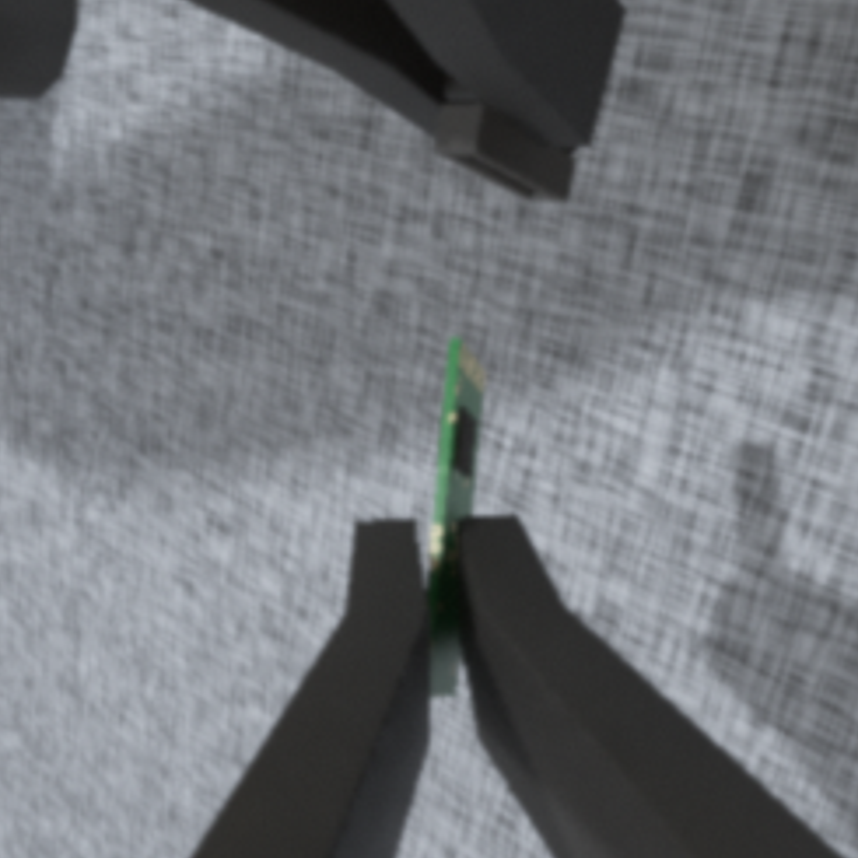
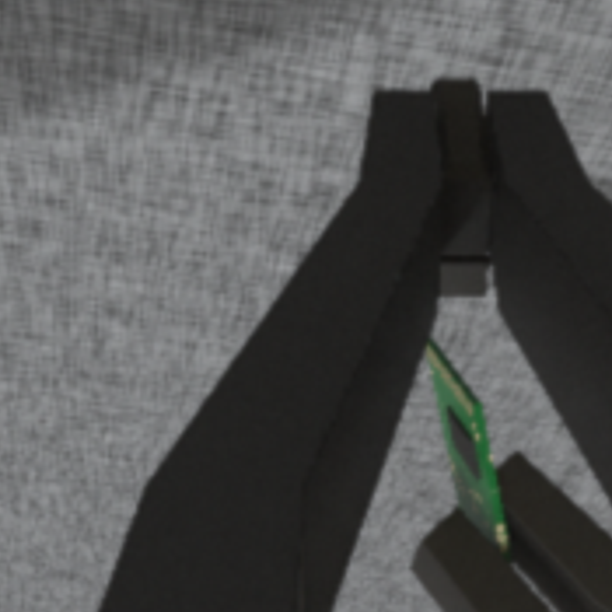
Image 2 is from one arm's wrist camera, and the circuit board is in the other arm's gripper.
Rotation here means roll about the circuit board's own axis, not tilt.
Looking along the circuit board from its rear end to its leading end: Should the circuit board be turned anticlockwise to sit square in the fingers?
no
